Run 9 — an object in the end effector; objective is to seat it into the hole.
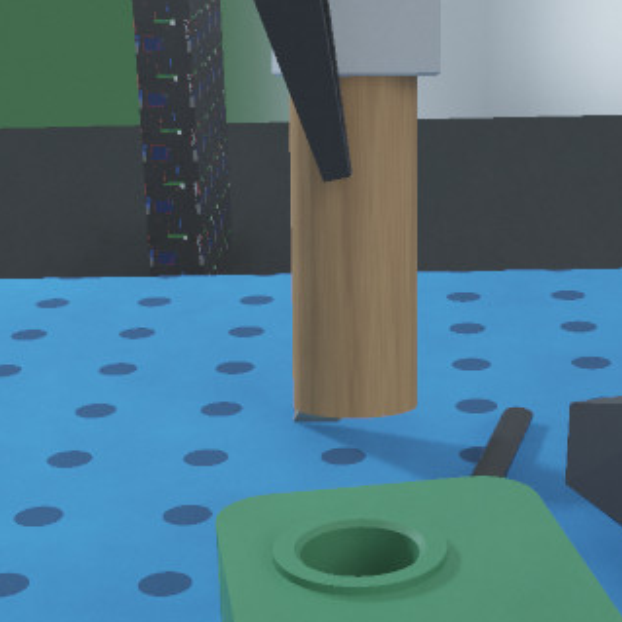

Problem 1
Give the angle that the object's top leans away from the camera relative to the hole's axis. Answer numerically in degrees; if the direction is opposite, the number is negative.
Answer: 8
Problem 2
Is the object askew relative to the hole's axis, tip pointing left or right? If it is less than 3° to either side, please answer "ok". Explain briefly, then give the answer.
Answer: Tip at (355, 404)
50 mm back along its center line: (353, 101)
If it were straight, that would be at (346, 105)
The difference has a component of 6.7 px right
At about 6.29 px/mm, that's 6.7 / 6.29 = 1.1 mm
Its top leans asin(1.1 / 50) = 1° that way, so its tip points left
Answer: ok
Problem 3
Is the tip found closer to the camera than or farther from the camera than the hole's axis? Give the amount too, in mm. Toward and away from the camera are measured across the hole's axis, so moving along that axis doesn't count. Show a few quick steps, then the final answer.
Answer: Tip at (355, 404), hole at (359, 546)
Gap along the axis ≈ 27.6 mm
Pushed straight in, it lands at (359, 555)
Its miss has a component of 8.3 px closer to the camera
Scale that way ≈ 2.53 px/mm
Offset = 8.3 / 2.53 = 3.3 mm
Answer: 3.3 mm closer
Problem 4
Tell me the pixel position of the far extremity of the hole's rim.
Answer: (359, 521)
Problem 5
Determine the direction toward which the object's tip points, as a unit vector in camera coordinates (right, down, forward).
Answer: [0.01, 0.99, 0.17]
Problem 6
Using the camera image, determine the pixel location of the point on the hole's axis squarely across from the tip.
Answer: (355, 397)
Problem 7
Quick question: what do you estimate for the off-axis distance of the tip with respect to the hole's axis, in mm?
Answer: 3.3
